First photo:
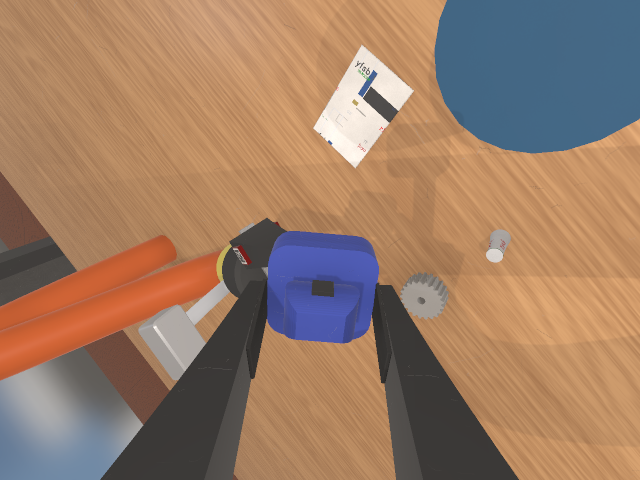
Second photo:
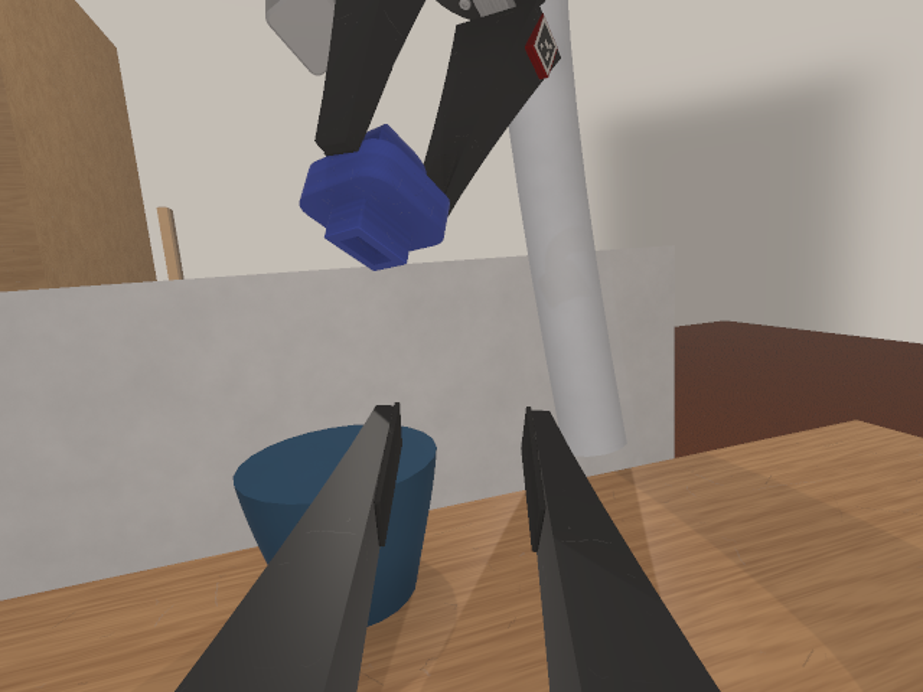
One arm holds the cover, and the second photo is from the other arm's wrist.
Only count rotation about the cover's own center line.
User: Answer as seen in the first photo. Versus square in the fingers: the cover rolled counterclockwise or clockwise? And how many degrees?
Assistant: Clockwise, 3°
